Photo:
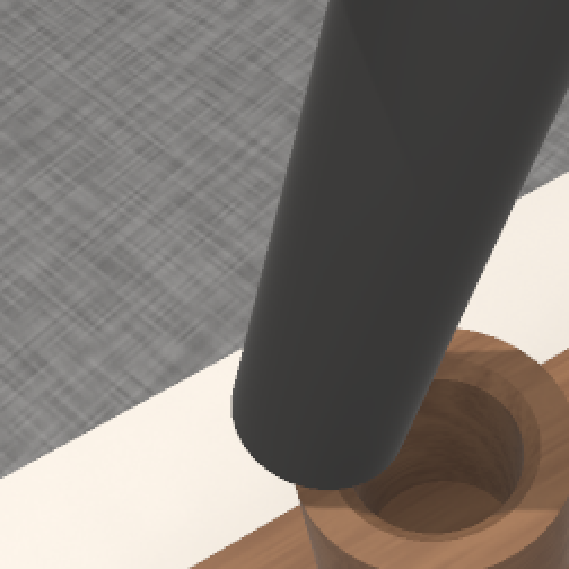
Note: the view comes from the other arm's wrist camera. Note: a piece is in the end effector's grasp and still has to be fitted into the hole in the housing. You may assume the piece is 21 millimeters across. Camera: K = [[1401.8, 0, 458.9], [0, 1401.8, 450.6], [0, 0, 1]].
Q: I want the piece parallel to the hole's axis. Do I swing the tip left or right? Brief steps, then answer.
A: Tip at (317, 420)
50 mm back along its center line: (416, 139)
If it were straight, that would be at (252, 130)
The difference has a component of 160.8 px right
At about 11.2 px/mm, that's 160.8 / 11.2 = 14.4 mm
Its rear end leans asin(14.4 / 50) = 17° that way, so its tip points left
=> right
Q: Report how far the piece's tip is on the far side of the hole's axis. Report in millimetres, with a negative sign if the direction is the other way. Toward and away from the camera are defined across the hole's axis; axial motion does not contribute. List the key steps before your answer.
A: Tip at (317, 420), hole at (434, 445)
Gap along the axis ≈ 2.6 mm
Pushed straight in, it lands at (319, 431)
Its miss has a component of 32.1 px farther from the camera
Scale that way ≈ 7.12 px/mm
Offset = 32.1 / 7.12 = 4.5 mm
=> 4.5
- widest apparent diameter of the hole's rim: 180 px
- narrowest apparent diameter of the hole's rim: 155 px
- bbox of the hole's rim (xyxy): [345, 370, 524, 526]
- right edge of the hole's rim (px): (522, 432)
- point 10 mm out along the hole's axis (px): (430, 402)
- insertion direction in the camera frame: [0.03, 0.50, 0.87]
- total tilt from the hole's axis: 17 degrees
